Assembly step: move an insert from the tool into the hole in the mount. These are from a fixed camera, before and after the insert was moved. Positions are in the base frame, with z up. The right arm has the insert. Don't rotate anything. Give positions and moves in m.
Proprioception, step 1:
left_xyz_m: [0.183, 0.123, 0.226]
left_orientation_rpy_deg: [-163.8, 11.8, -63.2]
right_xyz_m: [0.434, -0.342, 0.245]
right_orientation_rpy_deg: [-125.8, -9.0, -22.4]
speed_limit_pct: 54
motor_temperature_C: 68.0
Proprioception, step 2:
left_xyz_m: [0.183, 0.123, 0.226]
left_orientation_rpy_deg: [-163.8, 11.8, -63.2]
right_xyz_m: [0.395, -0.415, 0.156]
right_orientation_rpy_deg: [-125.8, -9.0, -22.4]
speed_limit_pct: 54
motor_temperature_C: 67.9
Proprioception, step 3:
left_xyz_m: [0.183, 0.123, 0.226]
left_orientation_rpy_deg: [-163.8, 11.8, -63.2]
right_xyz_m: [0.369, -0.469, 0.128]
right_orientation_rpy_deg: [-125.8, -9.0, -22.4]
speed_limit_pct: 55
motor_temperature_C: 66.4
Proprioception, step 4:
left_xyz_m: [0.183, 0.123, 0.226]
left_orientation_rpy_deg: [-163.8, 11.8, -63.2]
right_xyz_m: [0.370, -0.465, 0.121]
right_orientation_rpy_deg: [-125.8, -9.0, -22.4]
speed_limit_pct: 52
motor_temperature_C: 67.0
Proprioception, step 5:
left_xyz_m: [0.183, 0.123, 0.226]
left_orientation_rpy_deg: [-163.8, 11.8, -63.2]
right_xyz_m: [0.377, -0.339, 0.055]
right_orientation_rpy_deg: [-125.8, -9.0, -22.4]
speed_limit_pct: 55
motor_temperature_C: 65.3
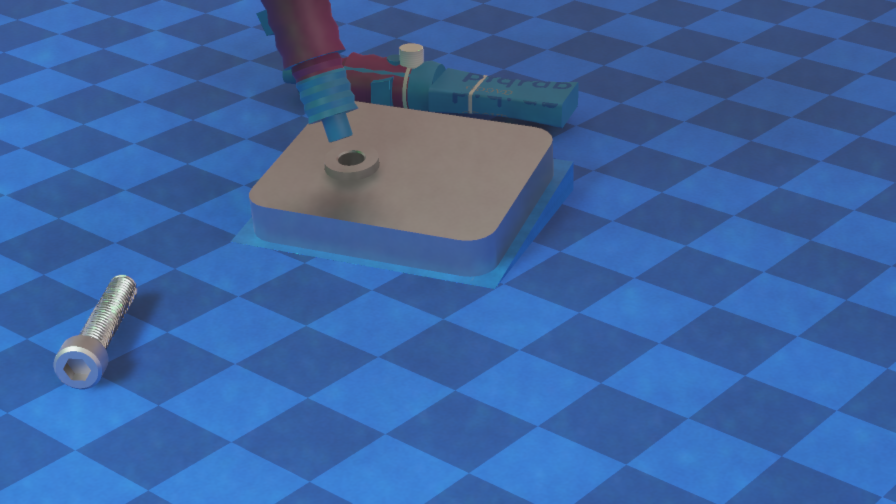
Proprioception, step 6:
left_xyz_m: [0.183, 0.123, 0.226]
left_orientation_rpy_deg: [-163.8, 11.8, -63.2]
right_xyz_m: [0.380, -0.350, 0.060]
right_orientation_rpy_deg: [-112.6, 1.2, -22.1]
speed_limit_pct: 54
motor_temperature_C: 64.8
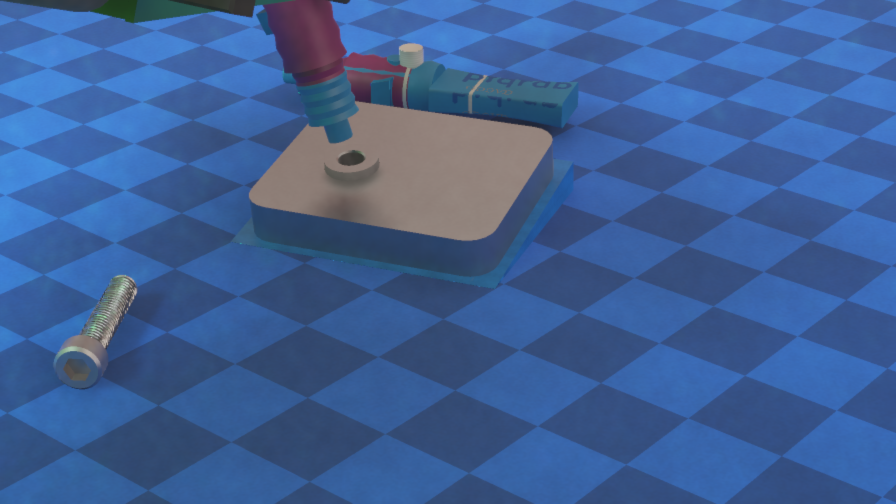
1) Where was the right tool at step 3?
[0.369, -0.469, 0.128]
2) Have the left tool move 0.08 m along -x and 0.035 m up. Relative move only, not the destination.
[-0.080, 0.000, 0.035]
